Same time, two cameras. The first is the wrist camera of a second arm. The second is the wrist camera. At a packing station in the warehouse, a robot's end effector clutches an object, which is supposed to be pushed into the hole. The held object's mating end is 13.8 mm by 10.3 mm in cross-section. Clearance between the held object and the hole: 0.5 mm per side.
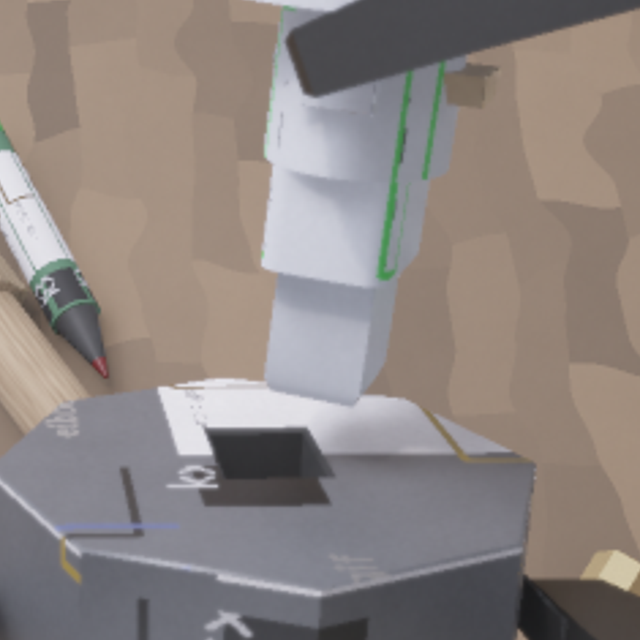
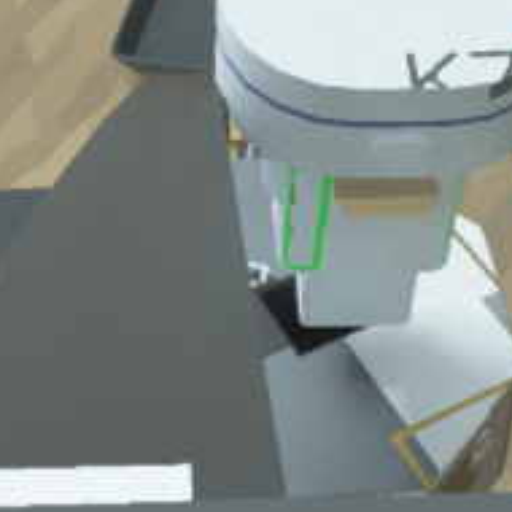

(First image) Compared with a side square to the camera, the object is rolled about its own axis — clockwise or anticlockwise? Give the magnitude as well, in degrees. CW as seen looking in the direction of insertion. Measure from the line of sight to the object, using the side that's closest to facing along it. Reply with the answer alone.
11° clockwise
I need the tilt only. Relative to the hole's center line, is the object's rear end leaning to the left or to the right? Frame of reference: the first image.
Right
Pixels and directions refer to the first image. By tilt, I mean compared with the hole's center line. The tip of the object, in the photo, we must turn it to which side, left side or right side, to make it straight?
right
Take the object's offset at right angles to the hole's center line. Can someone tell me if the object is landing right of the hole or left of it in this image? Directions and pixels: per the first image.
It's landing right of it.
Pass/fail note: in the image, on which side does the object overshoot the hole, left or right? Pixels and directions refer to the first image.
Right
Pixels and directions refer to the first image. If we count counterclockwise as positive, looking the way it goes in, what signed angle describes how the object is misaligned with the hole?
-25°
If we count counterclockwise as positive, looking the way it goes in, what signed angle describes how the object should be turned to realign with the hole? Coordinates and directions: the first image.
25°
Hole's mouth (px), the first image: (266, 451)
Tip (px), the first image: (324, 383)
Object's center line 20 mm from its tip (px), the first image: (349, 206)
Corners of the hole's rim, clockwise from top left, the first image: (208, 429), (303, 428), (330, 475), (226, 476)
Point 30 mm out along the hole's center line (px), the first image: (280, 188)
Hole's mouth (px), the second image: (326, 301)
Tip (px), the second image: (349, 295)
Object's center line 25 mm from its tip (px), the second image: (365, 171)
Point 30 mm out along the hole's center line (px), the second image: (336, 146)
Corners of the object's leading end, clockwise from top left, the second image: (299, 266), (391, 265), (401, 324), (306, 326)
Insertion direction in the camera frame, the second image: [0.02, 0.81, 0.59]
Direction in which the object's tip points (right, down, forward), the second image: [0.00, 0.76, 0.65]
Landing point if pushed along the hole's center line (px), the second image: (346, 335)
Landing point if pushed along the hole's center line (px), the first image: (319, 452)
